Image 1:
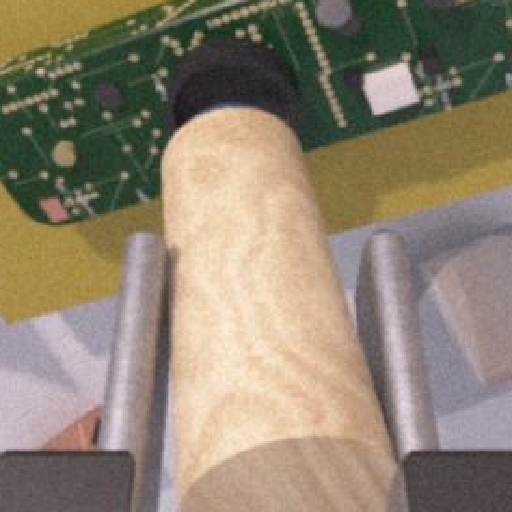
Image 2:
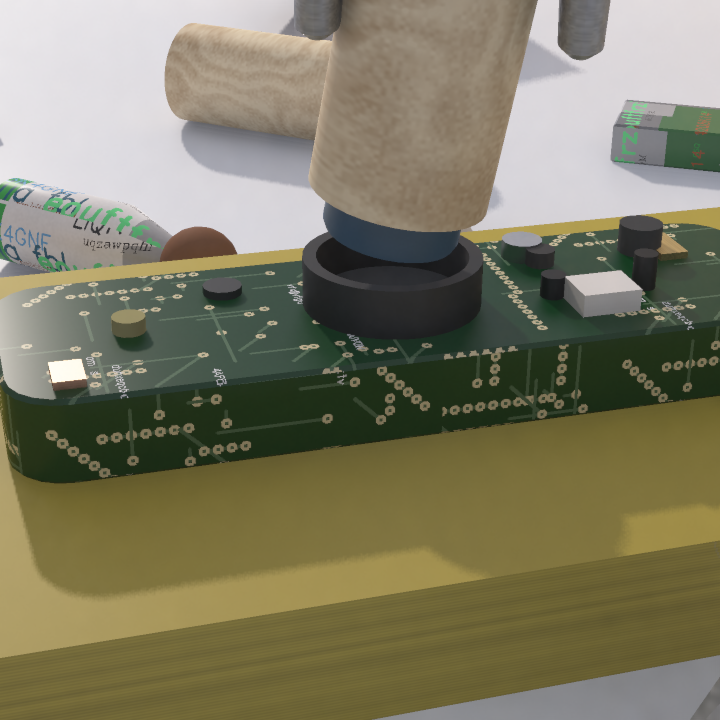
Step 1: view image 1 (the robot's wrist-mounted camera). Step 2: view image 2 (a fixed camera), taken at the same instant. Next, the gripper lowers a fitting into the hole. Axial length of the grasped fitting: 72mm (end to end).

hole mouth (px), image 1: x=231, y=114
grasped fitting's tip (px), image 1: x=228, y=143
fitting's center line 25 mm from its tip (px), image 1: x=243, y=230
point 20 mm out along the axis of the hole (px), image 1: x=224, y=175
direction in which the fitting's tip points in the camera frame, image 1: [-0.14, -0.52, 0.84]
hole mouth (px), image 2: x=392, y=255
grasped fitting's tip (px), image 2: x=389, y=232
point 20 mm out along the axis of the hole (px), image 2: x=395, y=133
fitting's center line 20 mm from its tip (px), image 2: x=414, y=111
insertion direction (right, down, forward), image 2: [-0.01, 0.90, 0.44]
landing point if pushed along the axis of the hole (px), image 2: x=389, y=263
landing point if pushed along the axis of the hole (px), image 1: x=230, y=129
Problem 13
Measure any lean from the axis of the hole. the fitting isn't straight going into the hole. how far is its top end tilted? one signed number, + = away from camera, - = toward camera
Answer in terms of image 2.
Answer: -3°
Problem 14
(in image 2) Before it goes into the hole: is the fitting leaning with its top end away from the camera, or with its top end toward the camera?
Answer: toward
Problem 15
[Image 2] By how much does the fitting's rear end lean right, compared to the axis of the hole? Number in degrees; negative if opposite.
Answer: 10
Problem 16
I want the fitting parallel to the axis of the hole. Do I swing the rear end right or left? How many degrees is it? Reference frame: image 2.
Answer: 10° left
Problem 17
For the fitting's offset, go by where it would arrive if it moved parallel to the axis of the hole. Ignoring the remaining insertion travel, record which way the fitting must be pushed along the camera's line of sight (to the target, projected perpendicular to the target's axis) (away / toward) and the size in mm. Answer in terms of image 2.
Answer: Away, 3.6 mm
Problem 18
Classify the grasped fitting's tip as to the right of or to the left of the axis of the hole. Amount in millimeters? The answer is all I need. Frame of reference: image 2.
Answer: 0.5 mm left
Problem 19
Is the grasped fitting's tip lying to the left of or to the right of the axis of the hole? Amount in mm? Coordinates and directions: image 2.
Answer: 0.5 mm left
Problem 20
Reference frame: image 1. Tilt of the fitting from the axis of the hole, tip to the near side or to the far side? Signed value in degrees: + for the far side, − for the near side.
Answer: -1
